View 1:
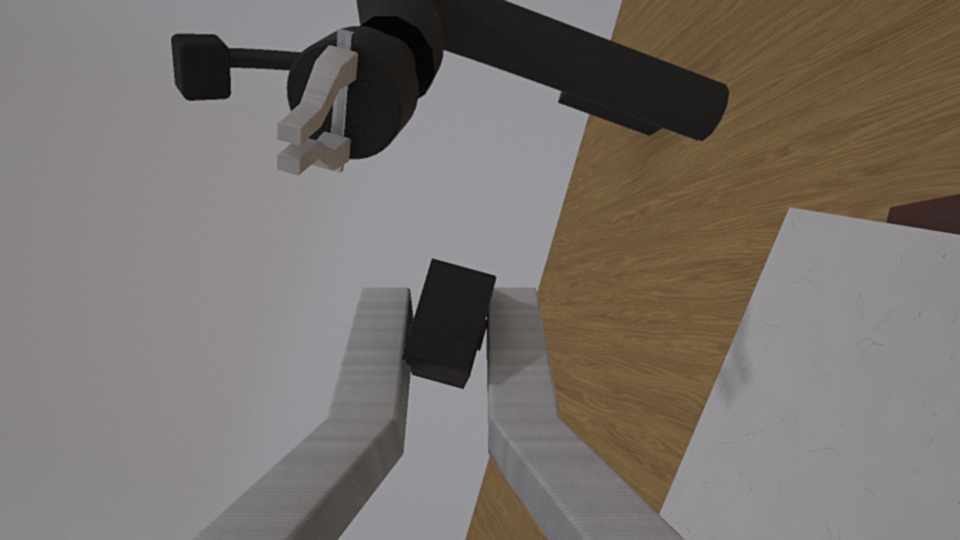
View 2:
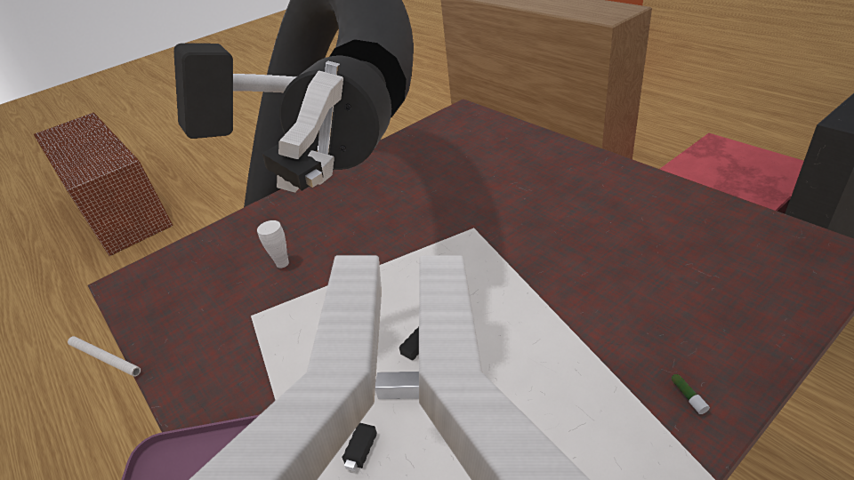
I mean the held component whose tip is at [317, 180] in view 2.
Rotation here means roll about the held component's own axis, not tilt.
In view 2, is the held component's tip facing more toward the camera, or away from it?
Toward
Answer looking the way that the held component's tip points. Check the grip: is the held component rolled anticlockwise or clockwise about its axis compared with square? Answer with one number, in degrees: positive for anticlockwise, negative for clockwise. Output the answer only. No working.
-15
